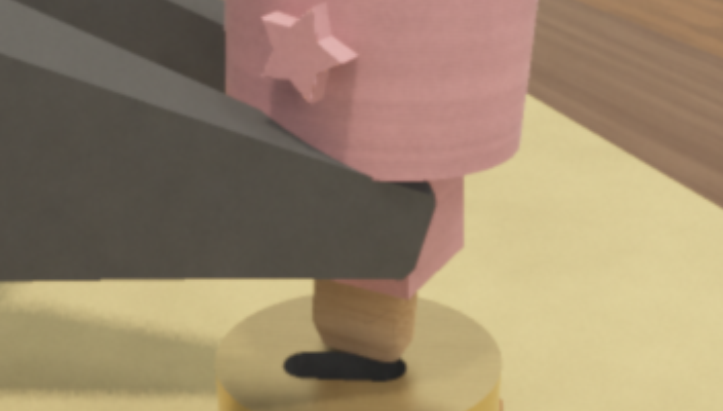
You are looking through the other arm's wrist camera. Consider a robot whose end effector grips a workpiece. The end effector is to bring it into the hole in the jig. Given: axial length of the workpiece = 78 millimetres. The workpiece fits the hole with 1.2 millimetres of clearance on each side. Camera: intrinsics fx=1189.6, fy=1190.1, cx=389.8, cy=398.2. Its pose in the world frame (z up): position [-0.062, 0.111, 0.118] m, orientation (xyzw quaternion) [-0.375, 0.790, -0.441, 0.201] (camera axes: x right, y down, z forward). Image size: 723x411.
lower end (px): [361, 347]
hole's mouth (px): [345, 366]
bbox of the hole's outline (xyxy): [282, 351, 406, 381]
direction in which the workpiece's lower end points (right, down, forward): [-0.06, 0.86, 0.51]
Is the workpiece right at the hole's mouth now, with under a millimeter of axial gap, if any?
yes
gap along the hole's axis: 0.04 cm
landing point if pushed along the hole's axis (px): [361, 349]
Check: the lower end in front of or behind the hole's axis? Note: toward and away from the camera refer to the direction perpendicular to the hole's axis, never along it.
behind
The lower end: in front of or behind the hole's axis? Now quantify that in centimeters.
behind, 0.51 cm
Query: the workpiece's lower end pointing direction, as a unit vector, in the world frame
[0.01, 0.05, -1.00]
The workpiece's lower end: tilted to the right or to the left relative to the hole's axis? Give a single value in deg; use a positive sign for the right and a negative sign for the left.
-2.9
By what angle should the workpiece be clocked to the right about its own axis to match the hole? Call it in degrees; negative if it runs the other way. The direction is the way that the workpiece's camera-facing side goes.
21.5
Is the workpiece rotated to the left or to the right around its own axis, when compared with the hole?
left
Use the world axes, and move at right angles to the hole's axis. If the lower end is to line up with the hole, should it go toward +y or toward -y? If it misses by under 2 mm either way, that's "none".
+y
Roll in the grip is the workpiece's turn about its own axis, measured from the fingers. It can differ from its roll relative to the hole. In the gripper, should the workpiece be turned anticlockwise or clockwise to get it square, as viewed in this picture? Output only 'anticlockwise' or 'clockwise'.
anticlockwise
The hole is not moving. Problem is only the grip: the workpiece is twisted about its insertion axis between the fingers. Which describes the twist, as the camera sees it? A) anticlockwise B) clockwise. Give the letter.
B
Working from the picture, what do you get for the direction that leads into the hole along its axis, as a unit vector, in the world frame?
[0.00, 0.00, -1.00]
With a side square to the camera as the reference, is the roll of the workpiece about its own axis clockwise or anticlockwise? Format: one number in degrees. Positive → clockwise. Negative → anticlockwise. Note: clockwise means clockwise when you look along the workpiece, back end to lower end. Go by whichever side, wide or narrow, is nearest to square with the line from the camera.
24.0
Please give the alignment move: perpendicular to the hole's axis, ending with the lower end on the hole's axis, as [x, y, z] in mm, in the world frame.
[-2.4, 5.1, 0.0]
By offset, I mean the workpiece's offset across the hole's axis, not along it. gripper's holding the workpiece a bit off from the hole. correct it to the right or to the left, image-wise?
to the left
